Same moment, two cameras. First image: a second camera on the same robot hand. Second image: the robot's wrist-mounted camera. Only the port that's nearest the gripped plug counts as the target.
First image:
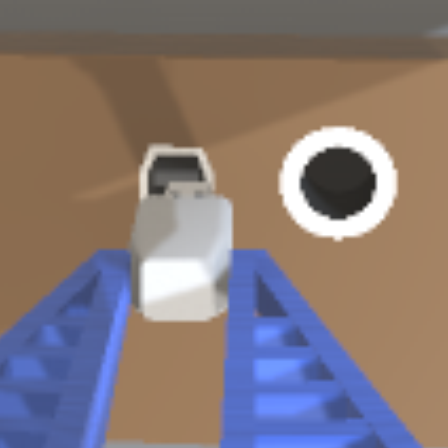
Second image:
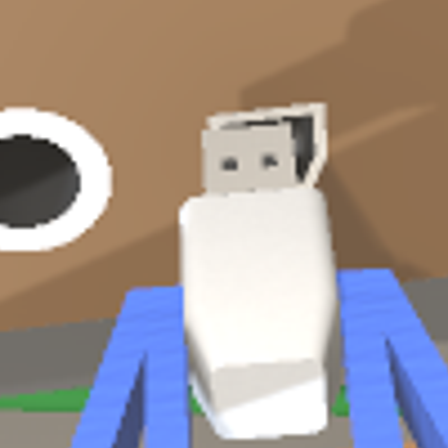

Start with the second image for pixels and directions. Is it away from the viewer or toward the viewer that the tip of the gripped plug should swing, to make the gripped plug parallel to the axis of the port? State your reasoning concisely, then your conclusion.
If it were straight, the gripped plug would be seen about 37° from end-on
It's seen about 36° from end-on
Its back end leans 37 - 36 = 1° toward the viewer, so its tip points away from the viewer
Final answer: toward
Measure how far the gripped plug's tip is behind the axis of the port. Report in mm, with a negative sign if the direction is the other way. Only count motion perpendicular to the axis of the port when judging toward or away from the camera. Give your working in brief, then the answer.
The second image: tip at (248,158), port at (269,153)
The first image: tip at (189,205), port at (176,180)
Let g be the gap along the axis, d the offset away from the second image's camera, and s the offset to the right in the second image
s ≈ -2.0 mm
In the second image it looks 0.1 mm out along the axis: 0.6 g + 0.8 d + 0.01 s = 0.1
In the first image it looks 2.6 mm out along the axis: 0.3 g - 0.86 d + 0.42 s = 2.6
Solving: g = 3.8 mm, d = -2.7 mm
Final answer: -2.7
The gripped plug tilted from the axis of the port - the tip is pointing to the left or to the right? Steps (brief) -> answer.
Tip at (248,158)
30 mm back along its center line: (267,380)
If it were straight, that would be at (289,383)
The difference has a component of 21.1 px to the left
At about 12.61 px/mm, that's 21.1 / 12.61 = 1.7 mm
Its back end leans asin(1.7 / 30) = 3° that way, so its tip points to the right
Final answer: right
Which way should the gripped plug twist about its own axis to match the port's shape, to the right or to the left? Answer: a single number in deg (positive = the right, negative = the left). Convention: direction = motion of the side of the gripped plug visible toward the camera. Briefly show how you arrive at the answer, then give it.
Across its tip, its midline runs from (205,161) to (292,154)
Matched to the port, that would run from (205,161) to (292,154)
So it's rolled about 0°
Final answer: 0
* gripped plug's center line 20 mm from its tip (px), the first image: (182,254)
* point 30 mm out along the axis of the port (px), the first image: (150,248)
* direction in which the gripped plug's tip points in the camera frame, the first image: [0.00, -0.18, 0.98]
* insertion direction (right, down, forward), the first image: [0.06, -0.16, 0.99]
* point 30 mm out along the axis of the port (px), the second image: (312,371)
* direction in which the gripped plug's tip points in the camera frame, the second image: [-0.06, -0.65, 0.76]
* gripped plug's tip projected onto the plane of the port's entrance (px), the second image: (244,134)
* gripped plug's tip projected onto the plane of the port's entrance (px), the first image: (192,197)
